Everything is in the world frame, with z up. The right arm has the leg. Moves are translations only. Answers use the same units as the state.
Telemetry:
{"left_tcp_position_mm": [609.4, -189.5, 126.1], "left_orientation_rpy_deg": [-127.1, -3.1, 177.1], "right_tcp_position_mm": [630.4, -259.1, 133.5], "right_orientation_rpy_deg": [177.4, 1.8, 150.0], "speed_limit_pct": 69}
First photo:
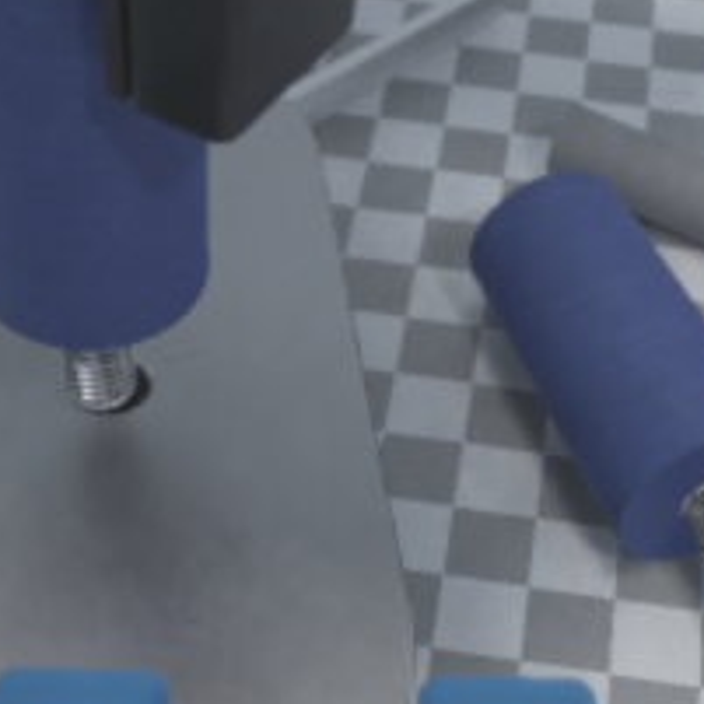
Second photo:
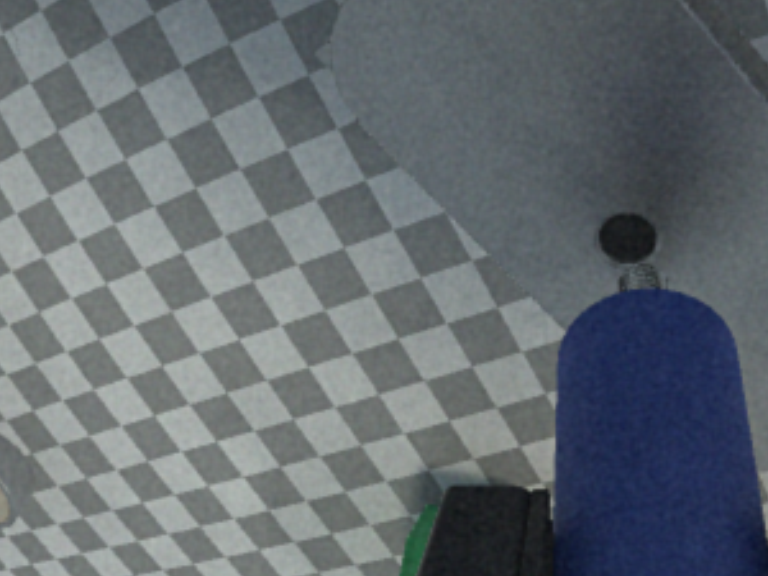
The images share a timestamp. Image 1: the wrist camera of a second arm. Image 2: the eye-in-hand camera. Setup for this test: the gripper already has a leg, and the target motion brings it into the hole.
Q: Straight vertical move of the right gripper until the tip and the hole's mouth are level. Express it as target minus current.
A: [0.0, 0.0, -5.4]
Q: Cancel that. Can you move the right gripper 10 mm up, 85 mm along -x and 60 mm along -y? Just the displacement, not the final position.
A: [-85.0, -60.0, 10.0]
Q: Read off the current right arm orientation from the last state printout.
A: [177.4, 1.8, 150.0]
